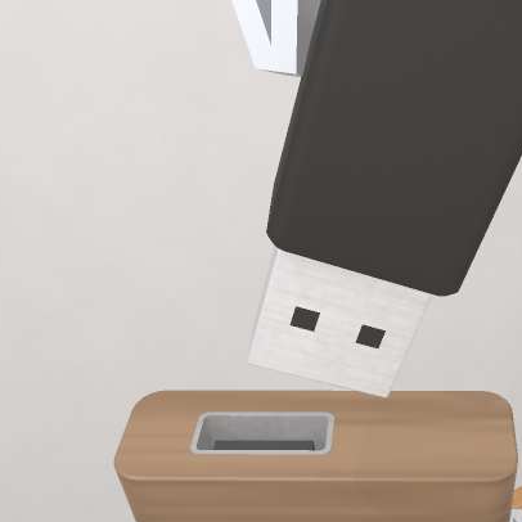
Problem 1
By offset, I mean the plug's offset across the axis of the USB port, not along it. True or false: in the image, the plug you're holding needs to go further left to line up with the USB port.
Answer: True
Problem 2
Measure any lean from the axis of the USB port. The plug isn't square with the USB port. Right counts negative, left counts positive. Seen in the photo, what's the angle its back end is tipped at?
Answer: -20.5°
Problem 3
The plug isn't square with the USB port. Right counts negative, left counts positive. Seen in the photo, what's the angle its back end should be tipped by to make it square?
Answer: 20.5°
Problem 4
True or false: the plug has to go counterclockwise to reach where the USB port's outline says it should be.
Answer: False.
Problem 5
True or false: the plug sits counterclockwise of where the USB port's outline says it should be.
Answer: True.
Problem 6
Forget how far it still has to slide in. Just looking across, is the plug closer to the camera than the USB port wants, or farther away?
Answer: closer
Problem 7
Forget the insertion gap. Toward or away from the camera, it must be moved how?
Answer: Away from the camera
